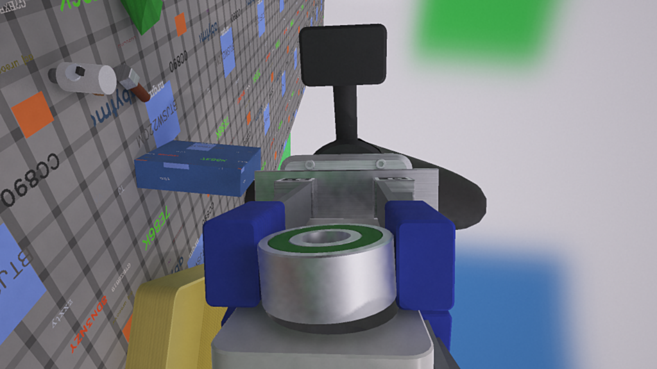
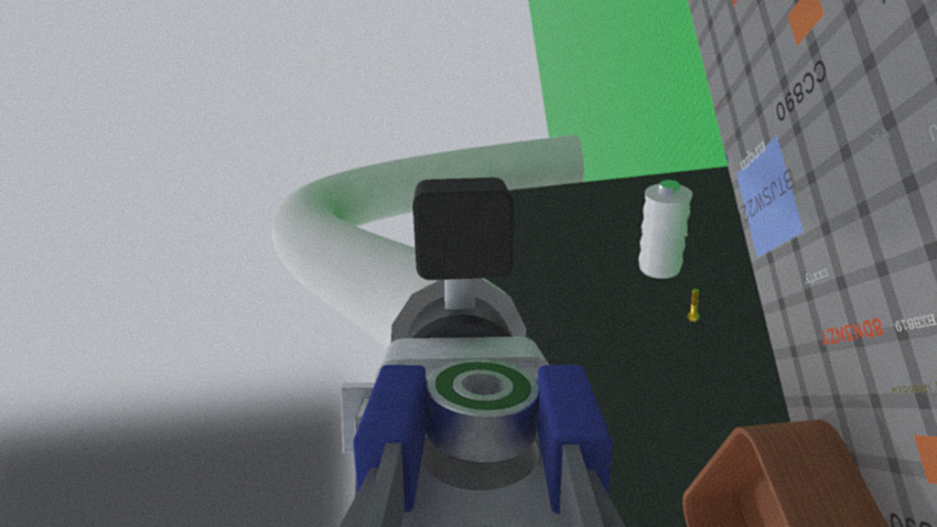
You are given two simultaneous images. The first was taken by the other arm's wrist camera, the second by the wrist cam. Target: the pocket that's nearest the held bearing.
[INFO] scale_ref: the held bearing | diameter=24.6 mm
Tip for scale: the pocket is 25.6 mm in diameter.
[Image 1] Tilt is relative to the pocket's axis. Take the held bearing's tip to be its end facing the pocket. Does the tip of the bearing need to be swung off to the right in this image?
No.
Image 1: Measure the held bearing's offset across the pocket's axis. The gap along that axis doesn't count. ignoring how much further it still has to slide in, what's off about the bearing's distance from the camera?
it's too close
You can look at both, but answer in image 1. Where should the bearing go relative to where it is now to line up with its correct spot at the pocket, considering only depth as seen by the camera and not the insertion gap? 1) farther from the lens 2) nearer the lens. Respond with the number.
1
